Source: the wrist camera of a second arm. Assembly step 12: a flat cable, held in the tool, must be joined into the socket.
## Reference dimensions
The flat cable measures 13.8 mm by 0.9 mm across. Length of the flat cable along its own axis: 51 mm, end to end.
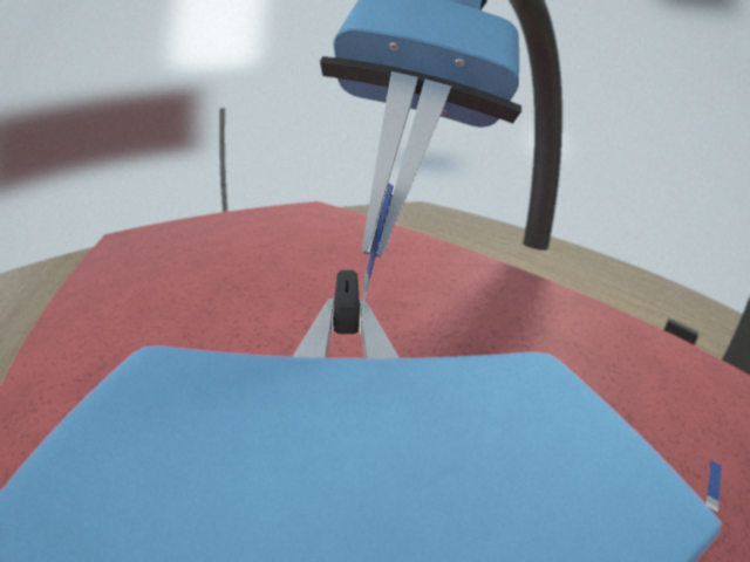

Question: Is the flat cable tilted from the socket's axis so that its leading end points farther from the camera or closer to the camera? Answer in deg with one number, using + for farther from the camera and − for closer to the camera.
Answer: -1
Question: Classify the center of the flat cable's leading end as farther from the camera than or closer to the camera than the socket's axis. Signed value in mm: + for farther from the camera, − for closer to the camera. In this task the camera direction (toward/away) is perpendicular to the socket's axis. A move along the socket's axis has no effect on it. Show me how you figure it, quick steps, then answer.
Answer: Leading end at x=363, y=292, socket at x=347, y=285
Gap along the axis ≈ 2.9 mm
Pushed straight in, it lands at x=363, y=298
Its miss has a component of 12.0 px closer to the camera
Scale that way ≈ 0.88 px/mm
Offset = 12.0 / 0.88 = 13.6 mm
Final answer: -13.6
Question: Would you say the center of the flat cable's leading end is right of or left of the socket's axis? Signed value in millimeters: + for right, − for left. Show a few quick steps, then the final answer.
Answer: Leading end at x=363, y=292, socket at x=347, y=285
Gap along the axis ≈ 2.9 mm
Pushed straight in, it lands at x=363, y=298
Its miss has a component of 16.6 px right
Scale that way ≈ 2.07 px/mm
Offset = 16.6 / 2.07 = 8.0 mm
Final answer: 8.0
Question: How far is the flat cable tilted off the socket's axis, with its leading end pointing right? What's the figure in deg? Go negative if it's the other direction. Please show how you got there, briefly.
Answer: Leading end at x=363, y=292
50 mm back along its center line: x=390, y=185
If it were straight, that would be at x=369, y=182
The difference has a component of 21.8 px right
At about 2.42 px/mm, that's 21.8 / 2.42 = 9.0 mm
Its rear end leans asin(9.0 / 50) = 10° that way, so its leading end points left
Final answer: -10
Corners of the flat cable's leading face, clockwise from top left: x=362, y=286, x=363, y=287, x=365, y=299, x=363, y=299
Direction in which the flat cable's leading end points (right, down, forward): [-0.24, 0.90, 0.36]
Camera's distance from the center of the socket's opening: 15.5 cm
